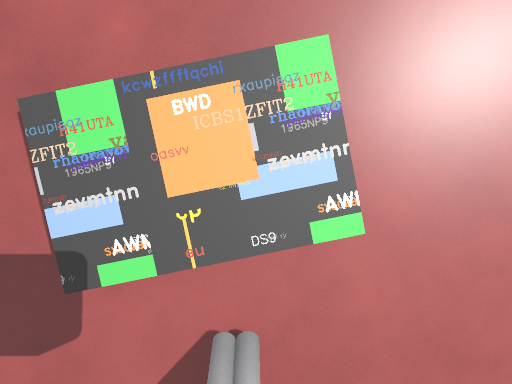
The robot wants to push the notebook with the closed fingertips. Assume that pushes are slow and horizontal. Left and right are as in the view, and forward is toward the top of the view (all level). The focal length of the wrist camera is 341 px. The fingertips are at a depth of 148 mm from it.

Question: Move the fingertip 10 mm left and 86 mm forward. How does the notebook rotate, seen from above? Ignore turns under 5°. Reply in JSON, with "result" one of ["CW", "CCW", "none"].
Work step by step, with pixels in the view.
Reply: The push goes from (236, 348) to (213, 148).
In the view, it goes mostly up.
The center of mass is at (195, 167).
The push's line passes right of the center of mass.
Pushing up, right of the center of mass, turns it counterclockwise.
Answer: {"result": "CCW"}
